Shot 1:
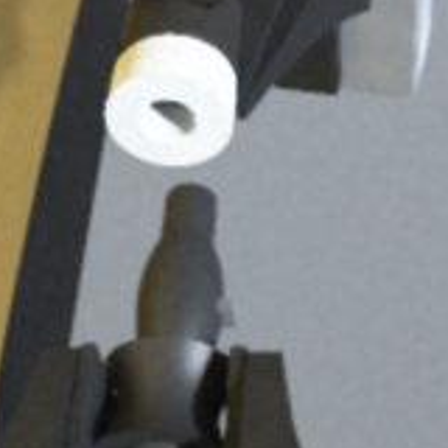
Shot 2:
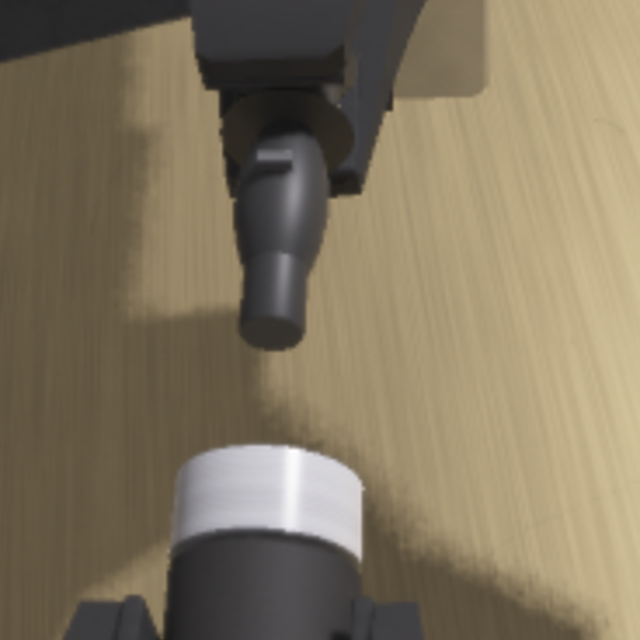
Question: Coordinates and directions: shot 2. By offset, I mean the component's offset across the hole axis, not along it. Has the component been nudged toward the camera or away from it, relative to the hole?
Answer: Toward it
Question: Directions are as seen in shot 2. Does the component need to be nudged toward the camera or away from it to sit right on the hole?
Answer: Away from it
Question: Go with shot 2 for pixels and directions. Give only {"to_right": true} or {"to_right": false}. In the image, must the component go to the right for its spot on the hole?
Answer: {"to_right": true}
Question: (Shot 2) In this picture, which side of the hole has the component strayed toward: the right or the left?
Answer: It has strayed toward the left.
